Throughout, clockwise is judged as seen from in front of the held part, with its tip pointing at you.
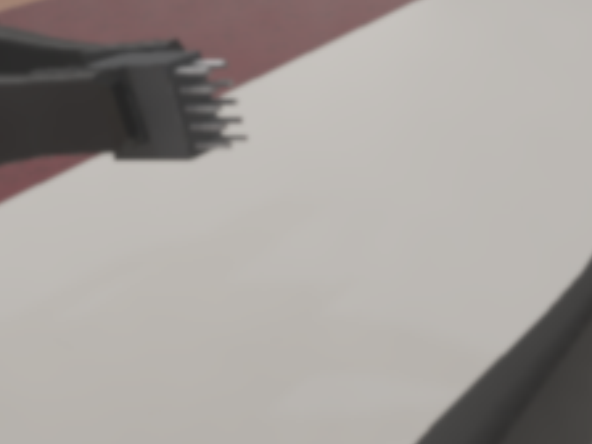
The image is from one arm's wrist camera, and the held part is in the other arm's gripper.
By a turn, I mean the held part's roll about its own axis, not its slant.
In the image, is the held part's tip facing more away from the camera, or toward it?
toward
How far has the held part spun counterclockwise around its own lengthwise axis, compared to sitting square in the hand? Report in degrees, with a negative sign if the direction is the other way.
-2.8
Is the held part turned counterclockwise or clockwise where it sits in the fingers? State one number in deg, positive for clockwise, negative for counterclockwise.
2.8
